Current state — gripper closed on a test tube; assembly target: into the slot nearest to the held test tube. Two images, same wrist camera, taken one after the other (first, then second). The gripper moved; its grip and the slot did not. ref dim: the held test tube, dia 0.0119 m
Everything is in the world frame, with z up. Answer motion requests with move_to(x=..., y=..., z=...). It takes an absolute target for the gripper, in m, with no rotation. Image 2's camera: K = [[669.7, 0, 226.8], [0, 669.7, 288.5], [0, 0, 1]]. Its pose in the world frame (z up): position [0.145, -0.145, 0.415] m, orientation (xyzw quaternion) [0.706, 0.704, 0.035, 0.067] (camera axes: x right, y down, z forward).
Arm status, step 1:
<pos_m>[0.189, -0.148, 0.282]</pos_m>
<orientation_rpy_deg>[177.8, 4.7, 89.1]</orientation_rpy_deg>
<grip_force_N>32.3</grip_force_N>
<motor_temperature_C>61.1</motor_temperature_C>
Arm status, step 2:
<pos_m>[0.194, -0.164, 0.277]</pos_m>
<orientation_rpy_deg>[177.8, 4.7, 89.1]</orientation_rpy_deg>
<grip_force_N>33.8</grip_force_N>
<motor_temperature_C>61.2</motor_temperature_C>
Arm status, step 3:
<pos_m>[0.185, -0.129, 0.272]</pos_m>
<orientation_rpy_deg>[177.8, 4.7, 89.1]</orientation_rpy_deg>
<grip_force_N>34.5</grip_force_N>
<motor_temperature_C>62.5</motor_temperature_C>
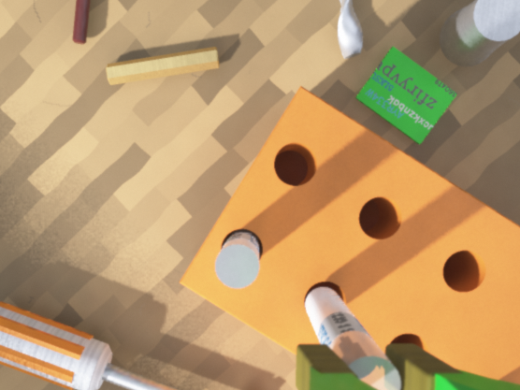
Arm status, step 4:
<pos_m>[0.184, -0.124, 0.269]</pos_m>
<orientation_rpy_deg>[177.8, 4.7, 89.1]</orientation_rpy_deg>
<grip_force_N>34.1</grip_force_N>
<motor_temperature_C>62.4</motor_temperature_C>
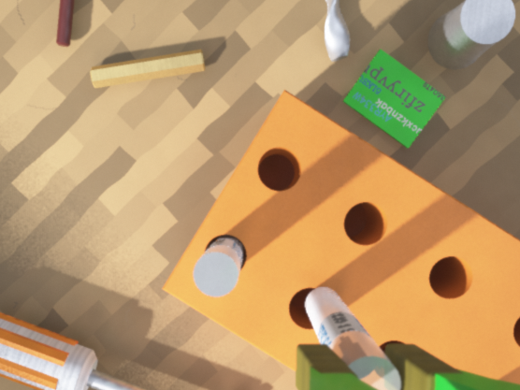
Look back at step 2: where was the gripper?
[0.194, -0.164, 0.277]
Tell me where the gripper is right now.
[0.184, -0.124, 0.269]
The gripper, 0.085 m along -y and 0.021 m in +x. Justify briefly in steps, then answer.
Now at [0.184, -0.124, 0.269]
Move by [0.021, -0.085, 0.000]
x: 0.184 + 0.021 = 0.205
y: -0.124 - 0.085 = -0.209
z: 0.269 + 0.000 = 0.269
Final answer: move_to(x=0.205, y=-0.209, z=0.269)
